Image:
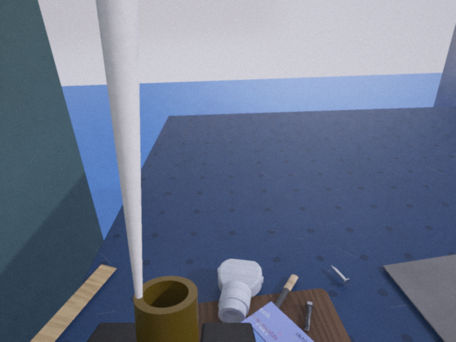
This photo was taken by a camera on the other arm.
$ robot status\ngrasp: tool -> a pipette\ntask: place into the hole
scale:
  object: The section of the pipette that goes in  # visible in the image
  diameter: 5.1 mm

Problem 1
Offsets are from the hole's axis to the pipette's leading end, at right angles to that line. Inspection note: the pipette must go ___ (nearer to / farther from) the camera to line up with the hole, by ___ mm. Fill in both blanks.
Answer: Farther from, 2.5 mm
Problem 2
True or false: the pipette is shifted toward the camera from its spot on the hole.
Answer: True
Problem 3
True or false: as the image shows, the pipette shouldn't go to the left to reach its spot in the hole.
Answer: True
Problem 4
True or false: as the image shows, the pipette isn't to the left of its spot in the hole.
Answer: False
